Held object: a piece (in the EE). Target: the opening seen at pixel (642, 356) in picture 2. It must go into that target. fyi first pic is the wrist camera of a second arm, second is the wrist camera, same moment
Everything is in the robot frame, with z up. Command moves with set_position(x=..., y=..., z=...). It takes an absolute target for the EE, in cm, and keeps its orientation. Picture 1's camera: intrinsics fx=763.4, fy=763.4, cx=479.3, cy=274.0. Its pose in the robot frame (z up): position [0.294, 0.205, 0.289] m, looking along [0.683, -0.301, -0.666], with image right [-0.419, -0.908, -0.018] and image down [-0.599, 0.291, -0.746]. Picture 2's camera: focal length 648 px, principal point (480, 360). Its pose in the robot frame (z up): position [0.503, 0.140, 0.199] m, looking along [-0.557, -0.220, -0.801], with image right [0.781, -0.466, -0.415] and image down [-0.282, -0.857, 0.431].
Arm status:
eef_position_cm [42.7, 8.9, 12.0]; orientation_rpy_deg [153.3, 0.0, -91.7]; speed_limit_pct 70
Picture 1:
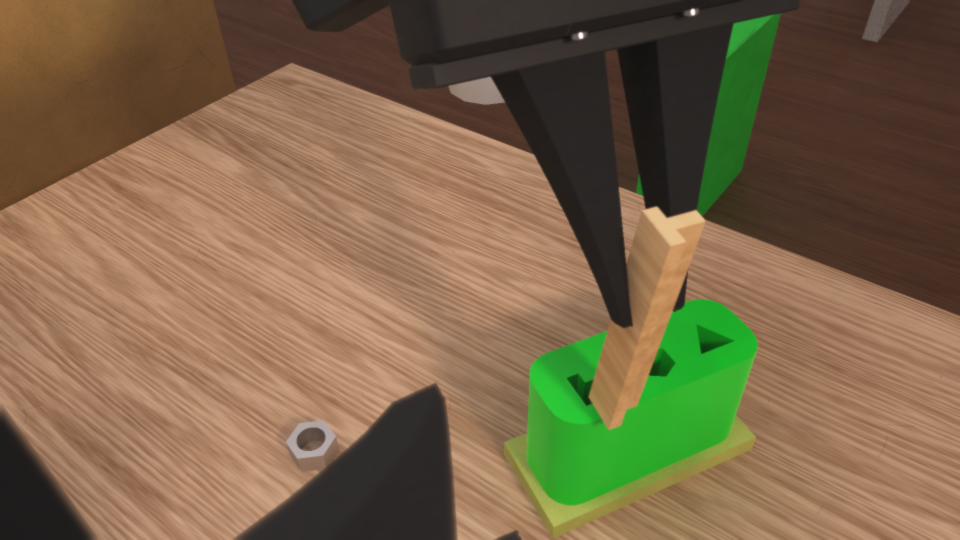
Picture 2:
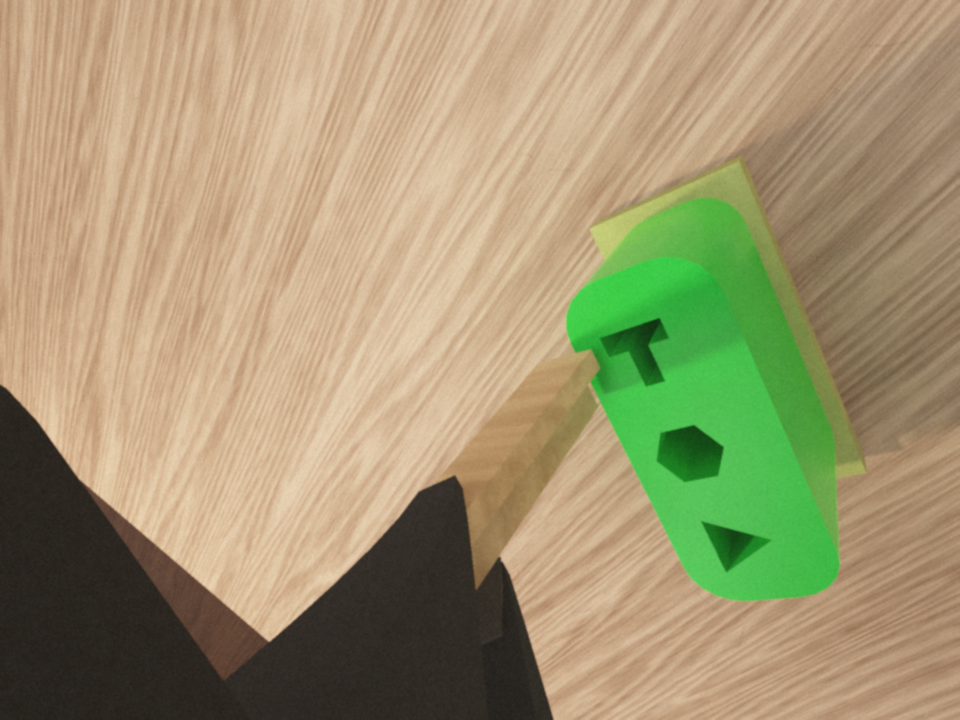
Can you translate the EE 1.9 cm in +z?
set_position(x=42.7, y=8.9, z=13.9)
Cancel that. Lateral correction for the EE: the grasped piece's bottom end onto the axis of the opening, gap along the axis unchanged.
set_position(x=44.3, y=8.9, z=12.0)
